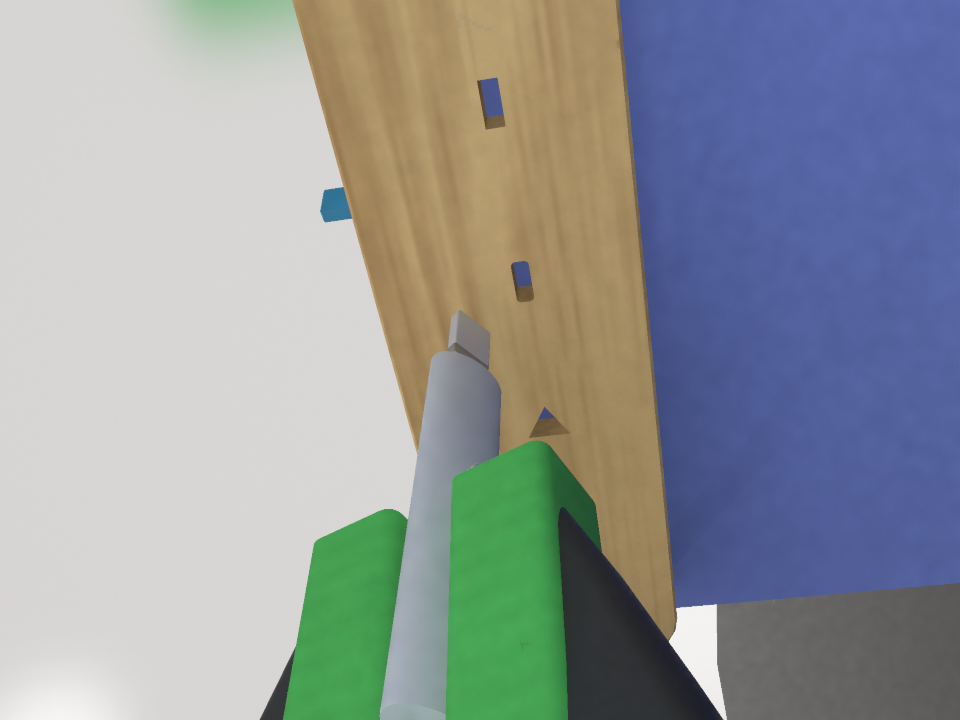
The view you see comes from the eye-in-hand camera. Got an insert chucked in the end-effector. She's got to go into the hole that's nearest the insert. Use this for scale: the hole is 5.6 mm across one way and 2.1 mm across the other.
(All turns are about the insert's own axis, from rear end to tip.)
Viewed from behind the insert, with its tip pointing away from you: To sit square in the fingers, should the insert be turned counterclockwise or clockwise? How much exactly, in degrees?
Clockwise, 16.7°
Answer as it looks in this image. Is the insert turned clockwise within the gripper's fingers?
No
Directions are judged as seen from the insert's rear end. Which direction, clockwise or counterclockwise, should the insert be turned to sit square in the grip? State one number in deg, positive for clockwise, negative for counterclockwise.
16.7
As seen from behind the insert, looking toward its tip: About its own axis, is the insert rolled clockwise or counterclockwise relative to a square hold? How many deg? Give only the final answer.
Counterclockwise, 16.7°
